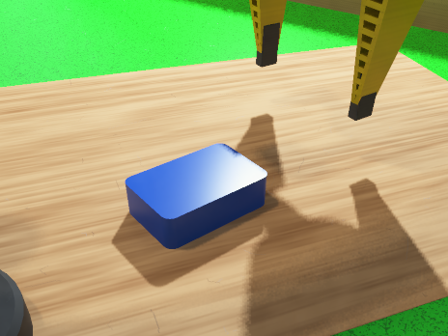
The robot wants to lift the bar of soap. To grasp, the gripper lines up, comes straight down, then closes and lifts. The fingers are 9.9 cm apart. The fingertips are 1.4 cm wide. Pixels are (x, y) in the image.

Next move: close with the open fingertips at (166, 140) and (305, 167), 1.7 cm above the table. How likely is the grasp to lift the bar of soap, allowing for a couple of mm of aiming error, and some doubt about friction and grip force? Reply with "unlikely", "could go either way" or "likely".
unlikely
